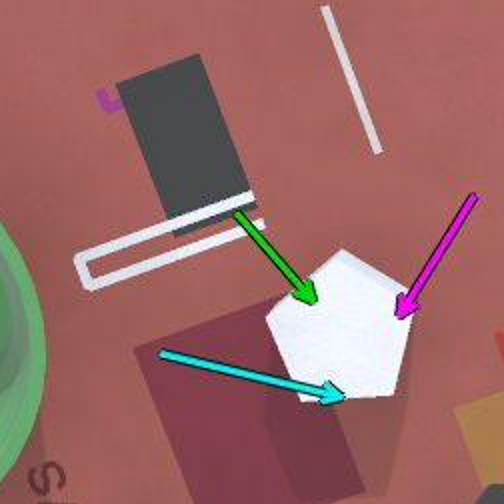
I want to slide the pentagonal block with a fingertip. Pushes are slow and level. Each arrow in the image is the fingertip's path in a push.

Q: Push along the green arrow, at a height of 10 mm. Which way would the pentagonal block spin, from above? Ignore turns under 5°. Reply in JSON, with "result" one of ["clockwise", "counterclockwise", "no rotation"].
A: {"result": "no rotation"}
